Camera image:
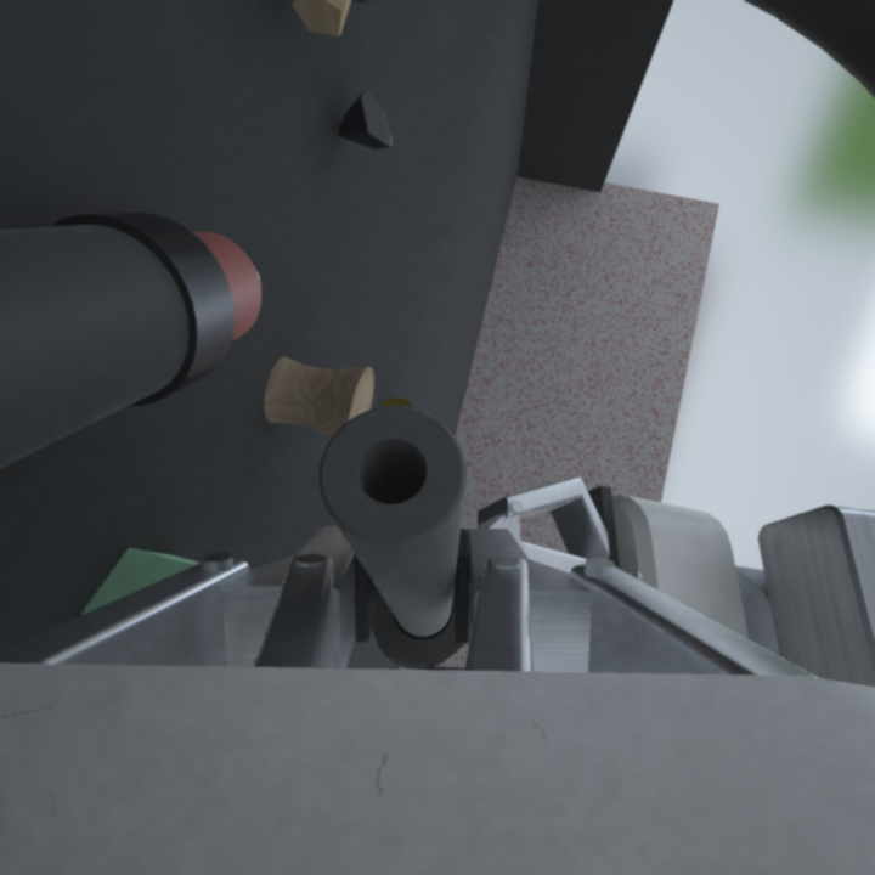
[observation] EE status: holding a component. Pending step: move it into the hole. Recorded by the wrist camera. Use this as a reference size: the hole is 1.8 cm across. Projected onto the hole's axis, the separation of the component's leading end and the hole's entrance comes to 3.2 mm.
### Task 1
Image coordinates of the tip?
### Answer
(423, 606)
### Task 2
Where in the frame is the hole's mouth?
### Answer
(422, 607)
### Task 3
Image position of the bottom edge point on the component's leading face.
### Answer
(422, 636)
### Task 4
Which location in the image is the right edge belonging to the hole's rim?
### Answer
(452, 608)
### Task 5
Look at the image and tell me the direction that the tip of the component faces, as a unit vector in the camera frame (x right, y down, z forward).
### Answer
[0.01, 0.38, 0.92]
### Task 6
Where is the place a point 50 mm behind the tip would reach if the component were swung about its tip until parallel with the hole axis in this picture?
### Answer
(433, 572)
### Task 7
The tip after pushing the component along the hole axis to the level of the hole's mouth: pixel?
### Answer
(422, 608)
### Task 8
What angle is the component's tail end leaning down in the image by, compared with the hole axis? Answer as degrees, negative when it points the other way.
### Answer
1
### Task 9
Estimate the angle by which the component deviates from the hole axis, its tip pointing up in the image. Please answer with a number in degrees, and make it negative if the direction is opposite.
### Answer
1
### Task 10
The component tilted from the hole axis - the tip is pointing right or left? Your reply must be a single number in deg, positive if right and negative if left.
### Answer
4
